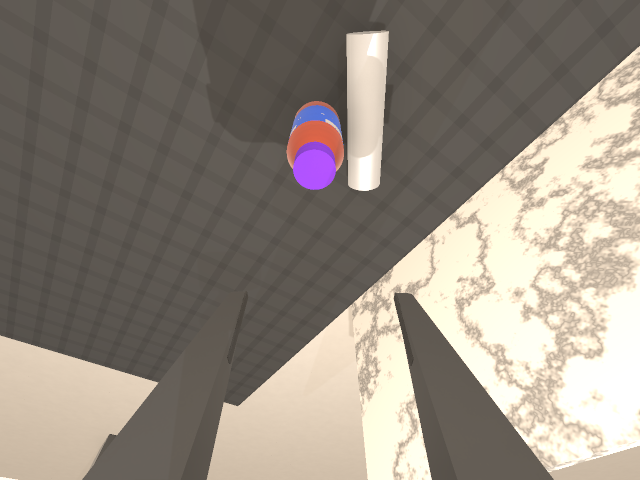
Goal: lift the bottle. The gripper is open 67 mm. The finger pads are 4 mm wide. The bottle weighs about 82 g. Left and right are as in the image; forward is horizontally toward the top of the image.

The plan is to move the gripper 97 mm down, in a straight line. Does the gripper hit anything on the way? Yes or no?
No

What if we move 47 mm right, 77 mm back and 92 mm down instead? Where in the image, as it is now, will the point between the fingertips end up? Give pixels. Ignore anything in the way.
(377, 277)

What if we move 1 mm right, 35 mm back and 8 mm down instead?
(323, 327)

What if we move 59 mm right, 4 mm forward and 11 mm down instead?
(444, 273)

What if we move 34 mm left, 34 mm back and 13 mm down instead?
(260, 318)

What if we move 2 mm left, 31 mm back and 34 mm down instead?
(317, 289)

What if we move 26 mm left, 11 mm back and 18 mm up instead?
(260, 343)

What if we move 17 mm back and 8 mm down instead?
(320, 305)

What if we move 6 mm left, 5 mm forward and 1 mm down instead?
(306, 285)
